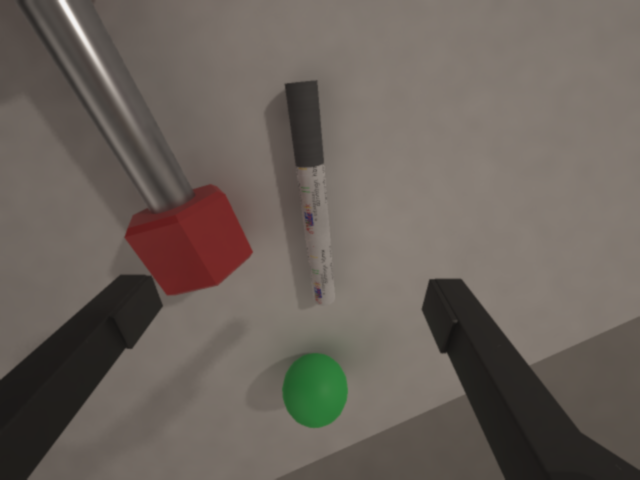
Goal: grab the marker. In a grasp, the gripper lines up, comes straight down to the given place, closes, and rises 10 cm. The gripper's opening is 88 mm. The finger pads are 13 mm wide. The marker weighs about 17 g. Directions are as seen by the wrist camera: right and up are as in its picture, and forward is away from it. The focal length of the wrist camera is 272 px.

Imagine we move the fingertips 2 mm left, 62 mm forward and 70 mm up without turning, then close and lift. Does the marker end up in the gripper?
Yes.
